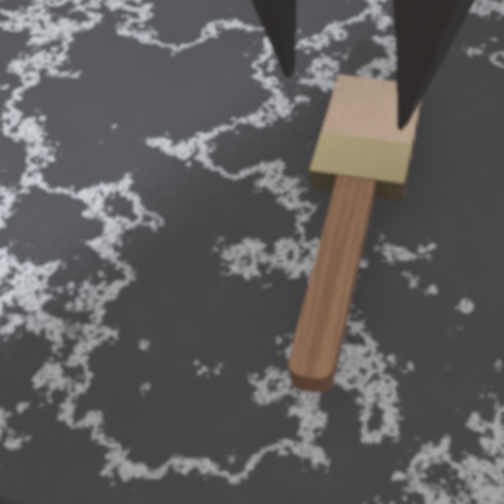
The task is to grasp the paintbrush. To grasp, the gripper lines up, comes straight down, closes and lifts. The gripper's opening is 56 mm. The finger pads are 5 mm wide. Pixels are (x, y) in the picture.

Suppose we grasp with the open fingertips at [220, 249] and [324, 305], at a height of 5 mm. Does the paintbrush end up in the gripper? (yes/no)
no
